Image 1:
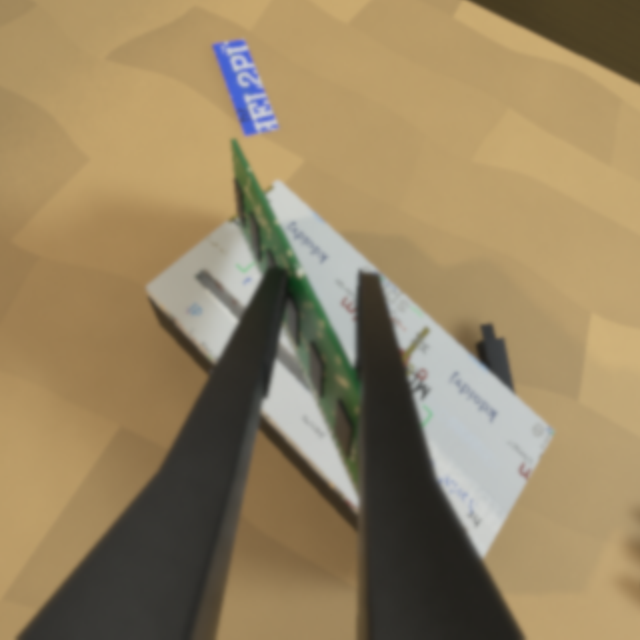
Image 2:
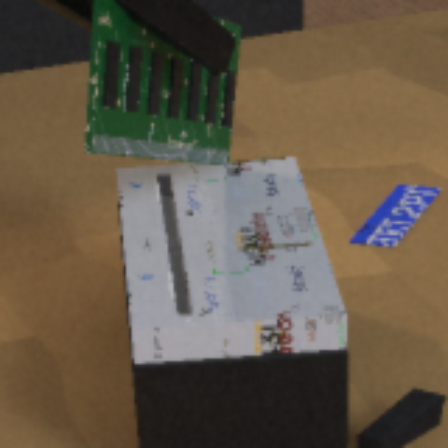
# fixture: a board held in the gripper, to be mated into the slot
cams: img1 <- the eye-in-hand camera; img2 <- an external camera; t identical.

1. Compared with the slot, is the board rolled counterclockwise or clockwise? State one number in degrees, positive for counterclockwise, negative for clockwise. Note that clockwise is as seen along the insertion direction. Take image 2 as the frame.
-25
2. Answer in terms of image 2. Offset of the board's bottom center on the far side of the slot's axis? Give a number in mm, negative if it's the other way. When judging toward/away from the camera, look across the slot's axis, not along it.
9.7
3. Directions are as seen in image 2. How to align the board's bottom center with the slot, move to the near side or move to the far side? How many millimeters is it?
Near side, 9.7 mm
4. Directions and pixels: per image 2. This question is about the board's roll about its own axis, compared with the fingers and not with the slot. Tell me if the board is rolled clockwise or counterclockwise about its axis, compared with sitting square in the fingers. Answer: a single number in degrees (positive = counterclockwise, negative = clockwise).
27
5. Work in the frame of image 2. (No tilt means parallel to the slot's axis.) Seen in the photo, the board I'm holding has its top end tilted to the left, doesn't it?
No
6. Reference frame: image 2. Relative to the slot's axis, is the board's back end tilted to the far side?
Yes
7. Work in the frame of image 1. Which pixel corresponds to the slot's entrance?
(322, 395)
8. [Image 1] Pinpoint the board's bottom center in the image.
(300, 359)
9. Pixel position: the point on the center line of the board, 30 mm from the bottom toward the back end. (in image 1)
(300, 285)
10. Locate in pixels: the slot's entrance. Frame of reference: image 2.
(173, 238)
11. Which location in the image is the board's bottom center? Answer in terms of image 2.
(163, 160)
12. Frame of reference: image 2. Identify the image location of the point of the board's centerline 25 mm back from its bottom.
(172, 51)
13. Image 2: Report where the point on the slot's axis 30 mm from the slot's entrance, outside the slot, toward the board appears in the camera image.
(165, 116)
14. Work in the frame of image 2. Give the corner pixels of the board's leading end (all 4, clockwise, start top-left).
(88, 152), (220, 165), (225, 166), (95, 153)
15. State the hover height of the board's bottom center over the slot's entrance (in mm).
16.5 mm
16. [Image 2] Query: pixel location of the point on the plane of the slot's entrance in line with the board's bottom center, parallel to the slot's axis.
(167, 225)
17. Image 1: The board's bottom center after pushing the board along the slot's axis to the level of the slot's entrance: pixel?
(294, 372)
